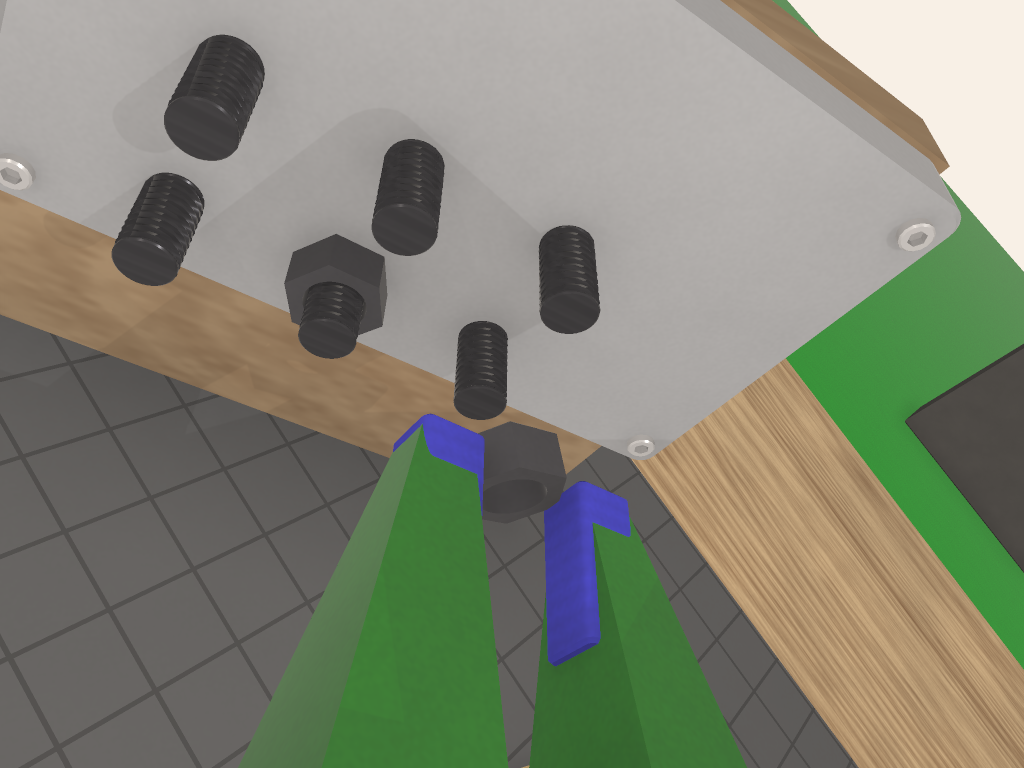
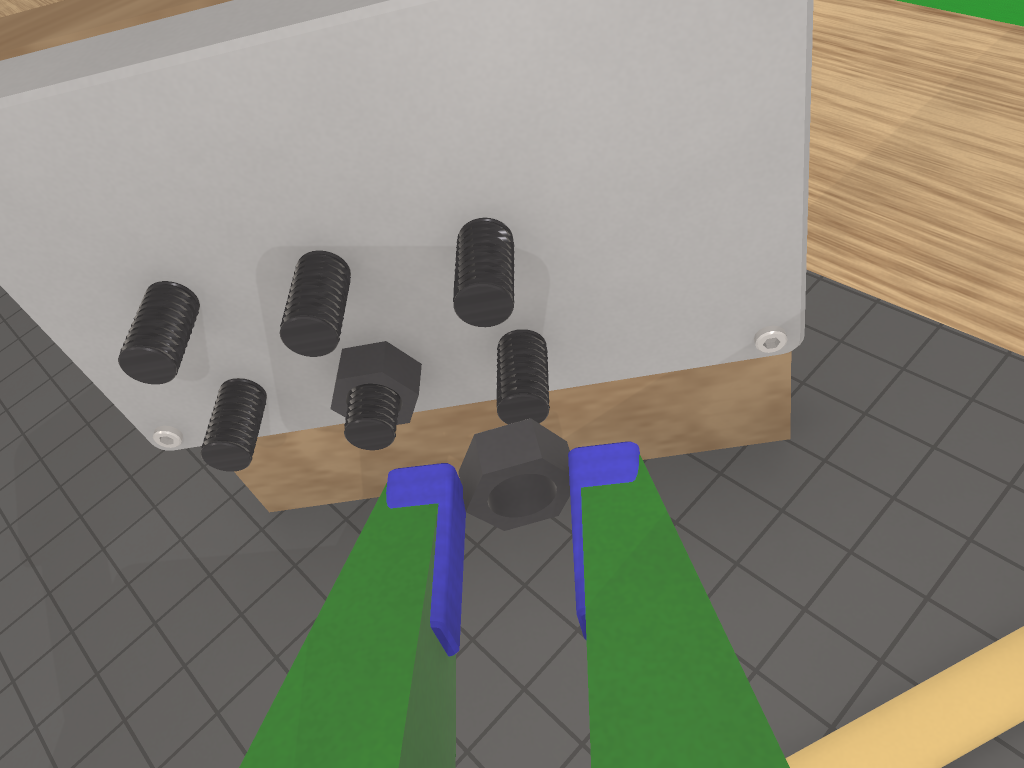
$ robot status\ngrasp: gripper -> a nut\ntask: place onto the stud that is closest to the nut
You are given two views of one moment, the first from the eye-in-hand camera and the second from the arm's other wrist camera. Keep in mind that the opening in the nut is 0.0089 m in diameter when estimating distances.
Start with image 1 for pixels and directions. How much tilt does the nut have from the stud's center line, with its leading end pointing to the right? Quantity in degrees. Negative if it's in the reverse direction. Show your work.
Leading end at (504, 450)
10 mm back along its center line: (516, 519)
If it were straight, that would be at (502, 516)
The difference has a component of 14.1 px to the right
At about 8.12 px/mm, that's 14.1 / 8.12 = 1.7 mm
Its back end leans asin(1.7 / 10) = 10° that way, so its leading end points to the left
So: -10

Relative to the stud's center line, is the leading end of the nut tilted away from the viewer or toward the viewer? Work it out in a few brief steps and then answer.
If it were straight, the nut would be seen about 54° from end-on
It's seen about 60° from end-on
Its back end leans 60 - 54 = 6° away from the viewer, so its leading end points toward the viewer
So: toward

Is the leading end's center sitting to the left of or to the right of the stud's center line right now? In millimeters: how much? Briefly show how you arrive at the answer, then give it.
Leading end at (504, 450), stud at (479, 404)
Gap along the axis ≈ 12.5 mm
Pushed straight on, it lands at (505, 378)
Its miss has a component of 24.9 px to the right
Scale that way ≈ 7.0 px/mm
Offset = 24.9 / 7.0 = 3.6 mm
So: right, 3.6 mm

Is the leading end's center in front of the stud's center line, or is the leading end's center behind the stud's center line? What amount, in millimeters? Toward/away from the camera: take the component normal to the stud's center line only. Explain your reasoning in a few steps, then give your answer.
Image 1: leading end at (504, 450), stud at (479, 404)
Image 2: leading end at (512, 454), stud at (523, 412)
Let g be the gap along the axis, d the offset away from image 1's camera, and s the offset to the right in image 1
s ≈ 3.6 mm
In image 1 it looks 5.9 mm out along the axis: 0.77 g + 0.64 d - 0.01 s = 5.9
In image 2 it looks -1.5 mm across the axis (right is positive): 0.69 d + 0.72 s = -1.5
Solving: g = 12.6 mm, d = -5.9 mm
So: in front, 5.9 mm
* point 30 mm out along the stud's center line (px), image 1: (471, 594)
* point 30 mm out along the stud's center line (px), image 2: (525, 601)
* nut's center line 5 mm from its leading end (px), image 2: (519, 484)
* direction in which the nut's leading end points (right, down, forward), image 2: [-0.19, -0.70, 0.69]
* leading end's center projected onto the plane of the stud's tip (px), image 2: (512, 382)
